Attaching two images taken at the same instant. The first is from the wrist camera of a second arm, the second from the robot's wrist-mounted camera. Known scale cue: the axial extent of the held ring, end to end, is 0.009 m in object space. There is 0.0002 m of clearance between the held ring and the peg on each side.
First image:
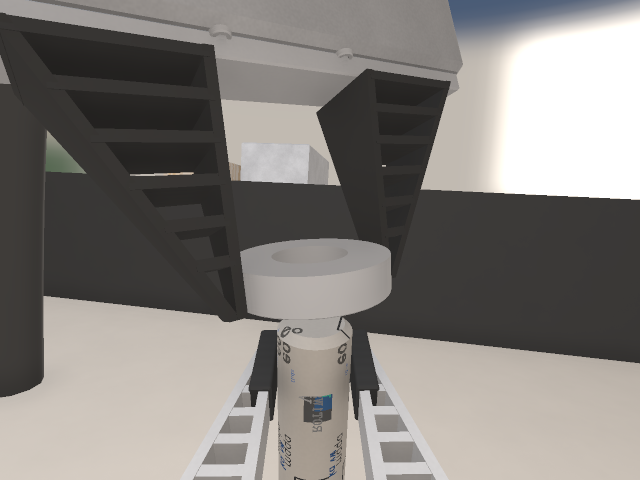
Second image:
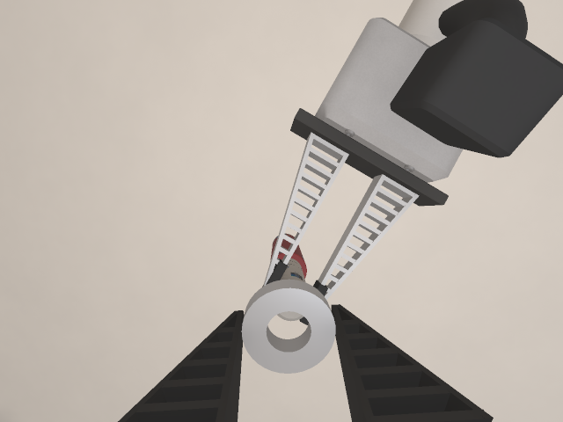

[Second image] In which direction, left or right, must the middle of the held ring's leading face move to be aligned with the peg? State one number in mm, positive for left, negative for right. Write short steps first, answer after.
Leading end at (287, 320), peg at (291, 303)
Gap along the axis ≈ 6.4 mm
Pushed straight on, it lands at (287, 314)
Its miss has a component of 5.0 px left
Scale that way ≈ 2.05 px/mm
Offset = 5.0 / 2.05 = 2.4 mm
=> -2.4
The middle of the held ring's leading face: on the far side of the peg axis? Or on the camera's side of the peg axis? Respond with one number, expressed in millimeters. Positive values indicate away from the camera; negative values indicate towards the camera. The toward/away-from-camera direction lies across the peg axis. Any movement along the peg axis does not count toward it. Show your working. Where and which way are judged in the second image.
The second image: leading end at (287, 320), peg at (291, 303)
The first image: leading end at (311, 288), peg at (314, 321)
Let g be the gap along the axis, d the offset away from the second image's camera, and s the offset to the right in the second image
s ≈ -2.5 mm
In the second image it looks 7.2 mm out along the axis: 0.36 g + 0.93 d + 0.02 s = 7.2
In the first image it looks 8.4 mm out along the axis: 0.87 g + 0.4 d - 0.28 s = 8.4
Solving: g = 6.4 mm, d = 5.3 mm
=> 5.3
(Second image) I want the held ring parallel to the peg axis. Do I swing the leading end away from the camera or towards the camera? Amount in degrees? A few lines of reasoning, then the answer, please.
Leading end at (287, 320)
10 mm back along its center line: (288, 332)
If it were straight, that would be at (288, 330)
The difference has a component of 2.7 px away from the camera
At about 2.24 px/mm, that's 2.7 / 2.24 = 1.2 mm
Its tail end leans asin(1.2 / 10) = 7° that way, so its leading end points towards the camera
=> away, 7°
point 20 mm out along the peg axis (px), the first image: (316, 246)
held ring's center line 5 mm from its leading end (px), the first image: (310, 270)
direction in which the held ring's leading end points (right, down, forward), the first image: [0.05, 0.98, 0.19]
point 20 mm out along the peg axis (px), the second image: (293, 321)
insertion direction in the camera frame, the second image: [-0.01, -0.06, 1.00]
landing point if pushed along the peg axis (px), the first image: (311, 311)
